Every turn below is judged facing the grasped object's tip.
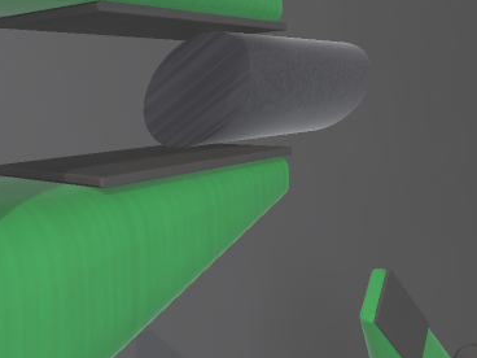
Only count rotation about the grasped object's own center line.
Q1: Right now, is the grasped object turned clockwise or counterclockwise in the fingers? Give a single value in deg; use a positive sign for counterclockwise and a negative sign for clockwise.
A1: -30

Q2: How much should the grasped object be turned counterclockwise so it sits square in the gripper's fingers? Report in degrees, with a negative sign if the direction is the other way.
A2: 30
